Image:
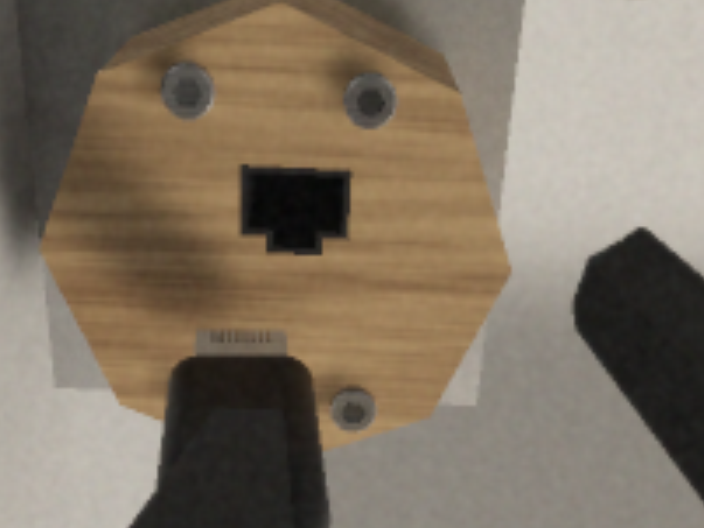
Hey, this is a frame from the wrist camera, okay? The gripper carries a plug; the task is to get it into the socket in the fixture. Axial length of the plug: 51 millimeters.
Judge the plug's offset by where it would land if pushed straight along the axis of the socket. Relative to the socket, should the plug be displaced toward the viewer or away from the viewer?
Toward the viewer
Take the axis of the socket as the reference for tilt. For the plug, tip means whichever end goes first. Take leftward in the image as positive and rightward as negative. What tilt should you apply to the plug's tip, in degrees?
-4°
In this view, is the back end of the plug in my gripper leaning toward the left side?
No
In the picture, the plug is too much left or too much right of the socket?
Too much left
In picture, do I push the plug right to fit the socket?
Yes
